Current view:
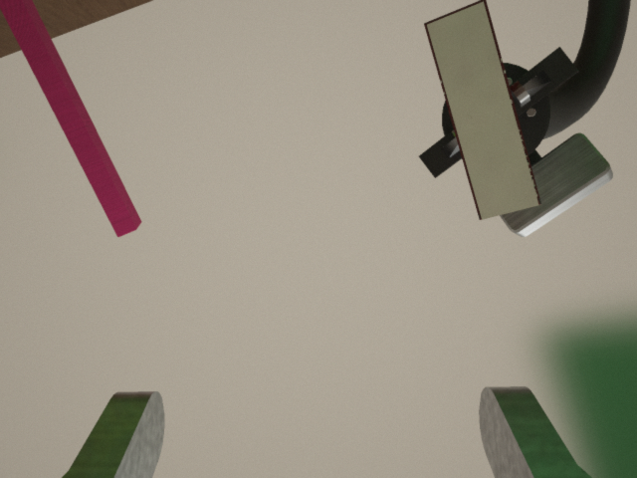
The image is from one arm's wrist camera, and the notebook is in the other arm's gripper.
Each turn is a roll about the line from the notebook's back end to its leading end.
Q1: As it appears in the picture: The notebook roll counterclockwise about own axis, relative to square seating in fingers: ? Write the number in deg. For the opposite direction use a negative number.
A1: -21
